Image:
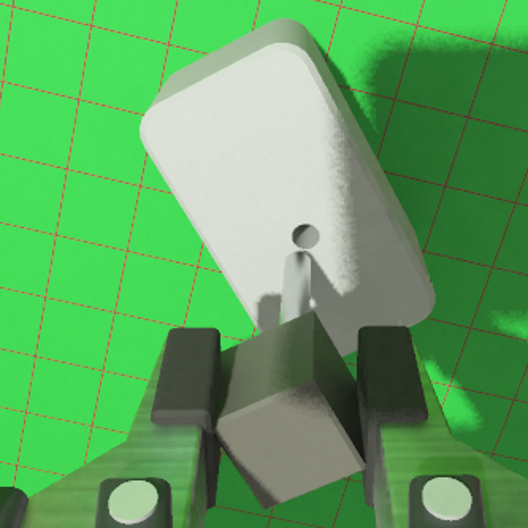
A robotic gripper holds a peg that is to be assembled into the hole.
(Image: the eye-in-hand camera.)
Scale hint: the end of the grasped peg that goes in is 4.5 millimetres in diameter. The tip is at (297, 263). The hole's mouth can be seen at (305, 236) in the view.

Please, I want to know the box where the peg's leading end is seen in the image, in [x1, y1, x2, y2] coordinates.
[284, 251, 311, 275]
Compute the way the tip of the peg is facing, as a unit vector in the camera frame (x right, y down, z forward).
[0.03, -0.32, 0.95]
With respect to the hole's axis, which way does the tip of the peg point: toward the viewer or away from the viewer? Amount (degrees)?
0.1 degrees toward
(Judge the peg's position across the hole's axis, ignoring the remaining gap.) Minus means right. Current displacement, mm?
1.4 mm
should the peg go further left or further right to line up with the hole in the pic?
further right
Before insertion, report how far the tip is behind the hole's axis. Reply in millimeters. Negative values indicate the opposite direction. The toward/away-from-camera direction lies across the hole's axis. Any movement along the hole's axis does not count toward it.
3.7
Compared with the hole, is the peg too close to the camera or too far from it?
Too far
